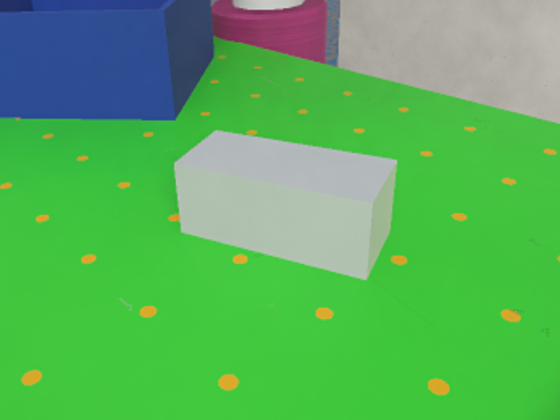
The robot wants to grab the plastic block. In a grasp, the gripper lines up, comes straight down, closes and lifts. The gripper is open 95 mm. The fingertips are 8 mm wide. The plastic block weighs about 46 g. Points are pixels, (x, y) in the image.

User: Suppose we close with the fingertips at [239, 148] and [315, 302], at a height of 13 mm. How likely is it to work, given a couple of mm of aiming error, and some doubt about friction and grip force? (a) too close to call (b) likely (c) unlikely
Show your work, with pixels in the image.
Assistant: Way in: clear.
The fingers overlap it by 14 mm from their tips.
Width at the pads: 37 mm
Once gripped, the pads press on it about 20° from head-on.
Weight: about 46 g
Center of mass: [283, 197], 8 mm horizontally from the middle of where it's gripped
The pads can hold that.
Answer: b
